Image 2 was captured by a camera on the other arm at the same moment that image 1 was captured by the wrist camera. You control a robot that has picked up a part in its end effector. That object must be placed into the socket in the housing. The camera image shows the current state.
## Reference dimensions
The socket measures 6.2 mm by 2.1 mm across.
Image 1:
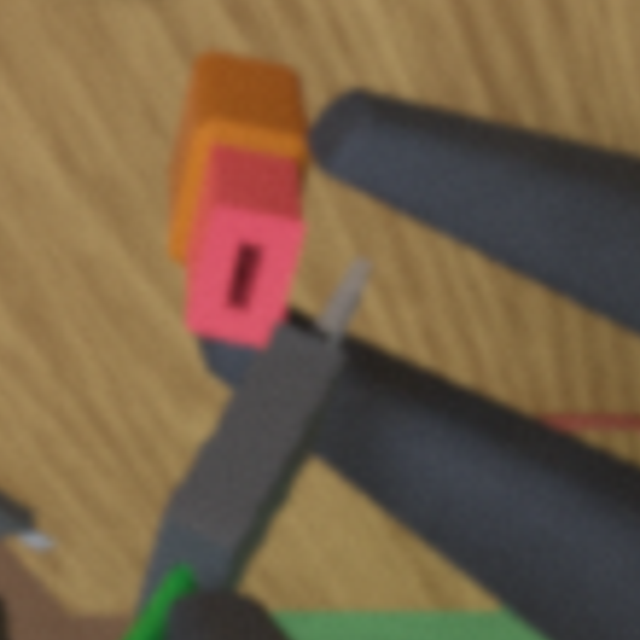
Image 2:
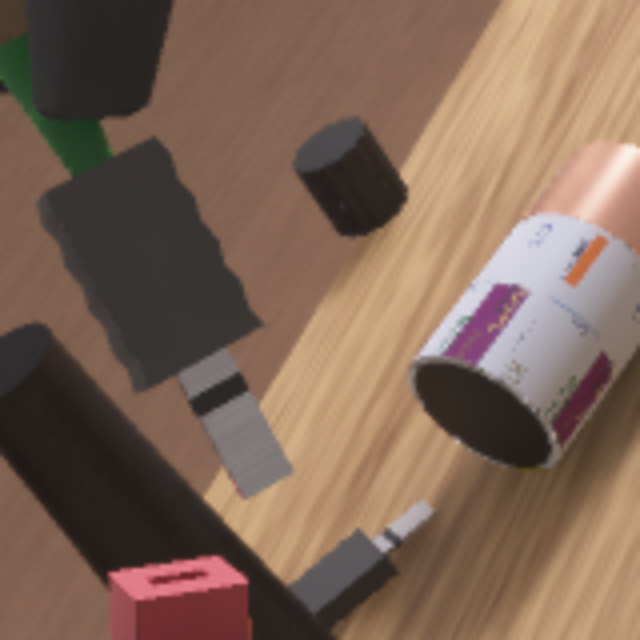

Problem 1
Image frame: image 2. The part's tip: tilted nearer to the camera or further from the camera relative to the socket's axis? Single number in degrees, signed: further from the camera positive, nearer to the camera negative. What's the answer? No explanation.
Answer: -10
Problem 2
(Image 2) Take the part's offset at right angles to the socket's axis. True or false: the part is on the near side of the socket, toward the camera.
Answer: True
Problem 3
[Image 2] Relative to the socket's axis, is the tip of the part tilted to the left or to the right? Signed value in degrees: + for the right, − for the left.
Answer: 28
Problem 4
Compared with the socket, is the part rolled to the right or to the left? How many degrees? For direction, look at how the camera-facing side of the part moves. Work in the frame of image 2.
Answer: left, 3°
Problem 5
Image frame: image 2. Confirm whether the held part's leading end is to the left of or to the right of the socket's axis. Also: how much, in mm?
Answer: right, 9 mm
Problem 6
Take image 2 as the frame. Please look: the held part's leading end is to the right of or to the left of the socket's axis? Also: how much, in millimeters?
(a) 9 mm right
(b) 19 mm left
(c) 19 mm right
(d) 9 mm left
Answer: a
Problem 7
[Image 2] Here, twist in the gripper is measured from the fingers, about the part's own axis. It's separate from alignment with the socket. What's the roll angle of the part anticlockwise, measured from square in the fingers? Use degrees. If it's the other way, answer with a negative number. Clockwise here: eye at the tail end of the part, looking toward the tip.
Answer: -5
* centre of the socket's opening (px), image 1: [244, 277]
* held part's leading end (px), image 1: [357, 282]
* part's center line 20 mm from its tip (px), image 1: [258, 452]
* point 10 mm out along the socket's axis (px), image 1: [247, 329]
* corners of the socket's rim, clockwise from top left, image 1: [240, 241], [264, 246], [248, 312], [224, 307]
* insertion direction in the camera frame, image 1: [0.14, -0.33, 0.93]
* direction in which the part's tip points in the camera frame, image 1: [0.51, -0.55, 0.66]
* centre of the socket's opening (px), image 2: [178, 577]
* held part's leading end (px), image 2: [268, 486]
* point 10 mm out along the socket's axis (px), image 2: [176, 479]
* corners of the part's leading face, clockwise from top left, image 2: [241, 500], [290, 472], [295, 471], [246, 500]
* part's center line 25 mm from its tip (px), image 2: [139, 250]
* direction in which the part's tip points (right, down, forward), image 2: [0.48, 0.88, -0.03]
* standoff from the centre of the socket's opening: 11 mm
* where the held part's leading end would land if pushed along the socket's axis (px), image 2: [269, 593]
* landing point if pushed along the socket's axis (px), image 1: [347, 228]
